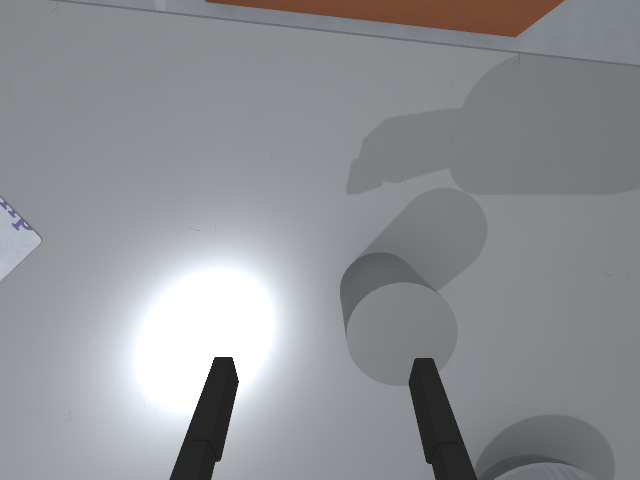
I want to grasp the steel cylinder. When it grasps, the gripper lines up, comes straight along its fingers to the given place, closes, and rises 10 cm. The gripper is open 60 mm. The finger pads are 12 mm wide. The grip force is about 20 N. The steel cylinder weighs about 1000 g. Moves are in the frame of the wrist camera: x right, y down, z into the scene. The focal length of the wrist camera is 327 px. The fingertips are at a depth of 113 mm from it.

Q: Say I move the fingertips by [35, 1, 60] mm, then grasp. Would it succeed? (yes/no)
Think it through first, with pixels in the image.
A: Open fingertips: [332, 325] and [446, 326]
Their height above the table: 42 mm
Way in: clear.
The fingers overlap it by 26 mm from their tips.
Width at the pads: 50 mm
Once gripped, the pads press on it head-on.
Weight: about 1000 g
Center of mass: [388, 309]
The pads can hold that.
Answer: yes
